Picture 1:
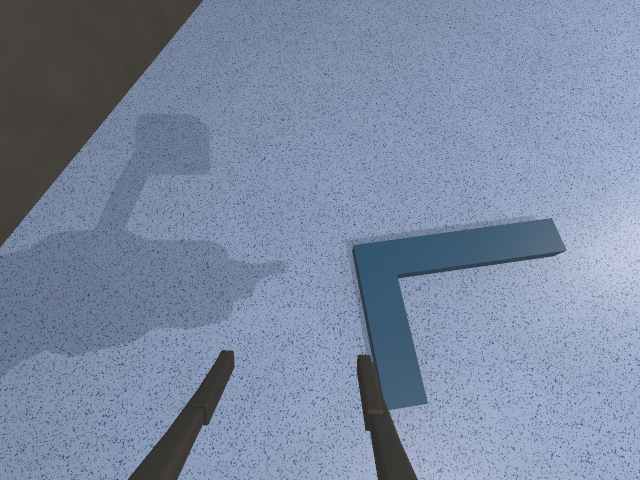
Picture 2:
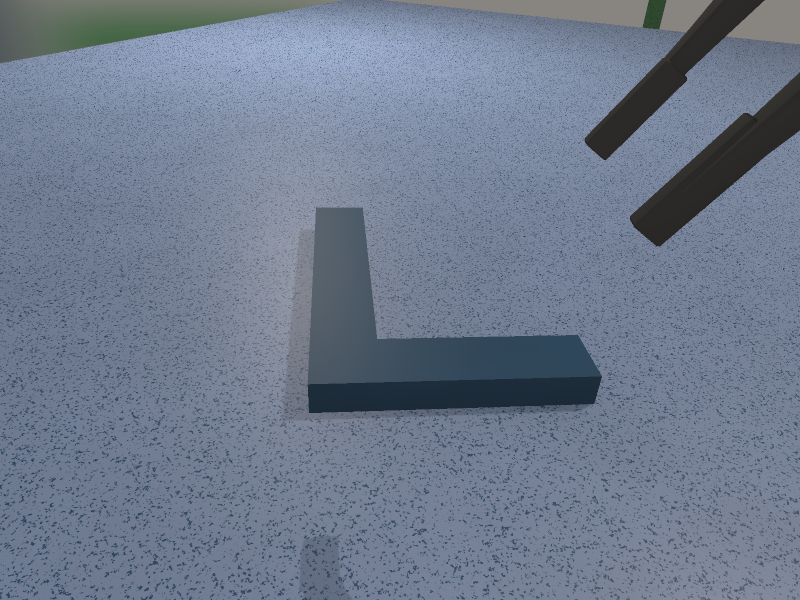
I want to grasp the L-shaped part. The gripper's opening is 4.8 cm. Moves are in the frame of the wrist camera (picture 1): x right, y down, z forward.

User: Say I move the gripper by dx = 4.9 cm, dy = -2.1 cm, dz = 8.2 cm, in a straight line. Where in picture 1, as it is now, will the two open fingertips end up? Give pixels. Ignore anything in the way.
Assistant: (343, 279) and (415, 281)

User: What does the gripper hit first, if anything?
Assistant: Nothing

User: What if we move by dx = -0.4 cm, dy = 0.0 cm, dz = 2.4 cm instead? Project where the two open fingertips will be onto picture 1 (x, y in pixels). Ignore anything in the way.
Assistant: (240, 339) and (342, 342)

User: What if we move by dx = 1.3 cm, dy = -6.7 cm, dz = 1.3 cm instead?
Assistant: (272, 194) and (383, 197)

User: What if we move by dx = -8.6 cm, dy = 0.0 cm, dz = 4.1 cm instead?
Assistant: (93, 328) and (184, 331)
